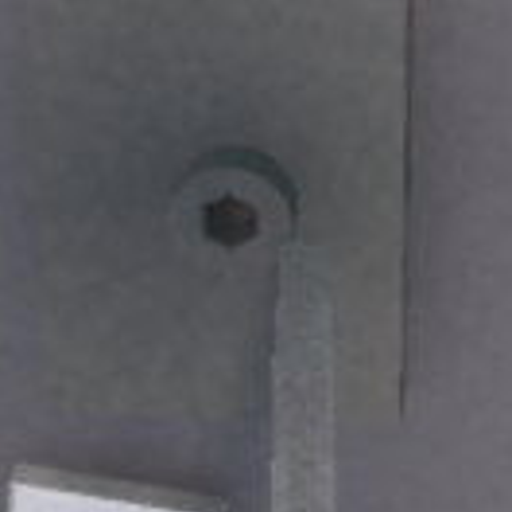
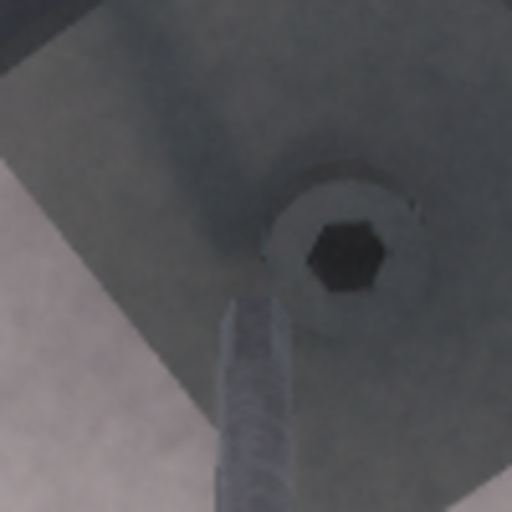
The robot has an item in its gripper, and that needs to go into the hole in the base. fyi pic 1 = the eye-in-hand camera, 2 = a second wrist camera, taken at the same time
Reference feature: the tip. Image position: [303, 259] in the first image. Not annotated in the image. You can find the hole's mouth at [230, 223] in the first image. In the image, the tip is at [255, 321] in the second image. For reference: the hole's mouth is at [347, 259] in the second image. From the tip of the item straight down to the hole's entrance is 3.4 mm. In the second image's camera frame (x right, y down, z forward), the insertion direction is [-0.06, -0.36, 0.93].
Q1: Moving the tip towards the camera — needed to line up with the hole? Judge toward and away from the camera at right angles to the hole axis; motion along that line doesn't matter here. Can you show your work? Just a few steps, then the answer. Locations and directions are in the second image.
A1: The second image: tip at [255, 321], hole at [347, 259]
The first image: tip at [303, 259], hole at [230, 223]
Let g be the gap along the axis, d the offset away from the second image's camera, and s the offset to the right in the second image
s ≈ -6.8 mm
In the second image it looks 2.3 mm out along the axis: 0.32 g + 0.95 d + 0.04 s = 2.3
In the first image it looks 1.1 mm out along the axis: 0.49 g - 0.87 d - 0.12 s = 1.1
Solving: g = 3.4 mm, d = 1.6 mm
So: Yes

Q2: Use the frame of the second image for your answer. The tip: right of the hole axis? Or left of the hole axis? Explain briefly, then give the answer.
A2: Tip at [255, 321], hole at [347, 259]
Gap along the axis ≈ 3.4 mm
Pushed straight in, it lands at [252, 304]
Its miss has a component of 102.6 px left
Scale that way ≈ 15.16 px/mm
Offset = 102.6 / 15.16 = 6.8 mm
So: Left

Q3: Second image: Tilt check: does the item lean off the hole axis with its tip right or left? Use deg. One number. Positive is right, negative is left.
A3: +5

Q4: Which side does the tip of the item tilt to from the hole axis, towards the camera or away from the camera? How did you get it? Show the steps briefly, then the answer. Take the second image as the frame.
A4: Tip at [255, 321]
20 mm back along its center line: [255, 462]
If it were straight, that would be at [276, 428]
The difference has a component of 29.3 px away from the camera
At about 15.41 px/mm, that's 29.3 / 15.41 = 1.9 mm
Its tail end leans asin(1.9 / 20) = 5° that way, so its tip points towards the camera
So: Towards

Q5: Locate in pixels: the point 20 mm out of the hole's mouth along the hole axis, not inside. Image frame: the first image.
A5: [196, 339]

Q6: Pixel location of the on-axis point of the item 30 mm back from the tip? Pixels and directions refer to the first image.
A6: [303, 427]

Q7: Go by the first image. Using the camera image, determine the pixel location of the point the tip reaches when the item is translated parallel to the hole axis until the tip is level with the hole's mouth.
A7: [307, 240]
